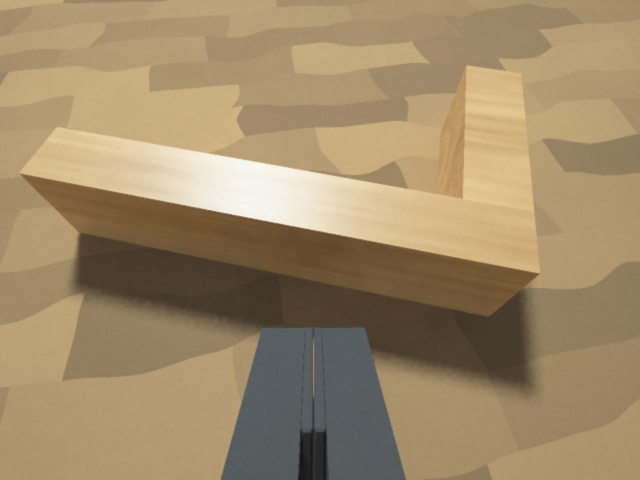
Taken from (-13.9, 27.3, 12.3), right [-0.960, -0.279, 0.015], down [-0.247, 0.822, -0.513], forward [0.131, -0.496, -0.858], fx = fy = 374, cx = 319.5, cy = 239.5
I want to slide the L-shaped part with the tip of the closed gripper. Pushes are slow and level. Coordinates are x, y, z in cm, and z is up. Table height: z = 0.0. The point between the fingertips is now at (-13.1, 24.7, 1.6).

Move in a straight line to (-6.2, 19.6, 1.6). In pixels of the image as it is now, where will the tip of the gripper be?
(175, 166)

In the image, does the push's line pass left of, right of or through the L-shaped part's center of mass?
Left of it

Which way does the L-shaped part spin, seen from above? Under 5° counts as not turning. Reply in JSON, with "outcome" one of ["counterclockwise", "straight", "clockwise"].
{"outcome": "clockwise"}

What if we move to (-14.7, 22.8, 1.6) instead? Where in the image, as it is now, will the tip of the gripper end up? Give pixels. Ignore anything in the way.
(382, 305)
